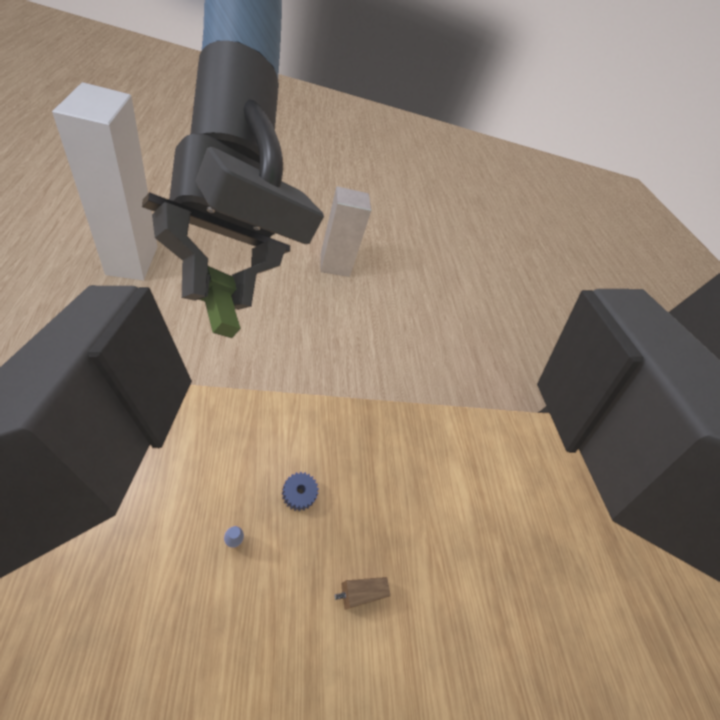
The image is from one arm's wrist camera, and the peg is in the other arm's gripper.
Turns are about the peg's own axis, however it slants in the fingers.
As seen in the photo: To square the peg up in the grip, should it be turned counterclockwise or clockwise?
counterclockwise
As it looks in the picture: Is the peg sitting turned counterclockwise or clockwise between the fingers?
clockwise
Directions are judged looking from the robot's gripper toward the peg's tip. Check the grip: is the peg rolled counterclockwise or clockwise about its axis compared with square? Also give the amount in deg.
counterclockwise, 9°
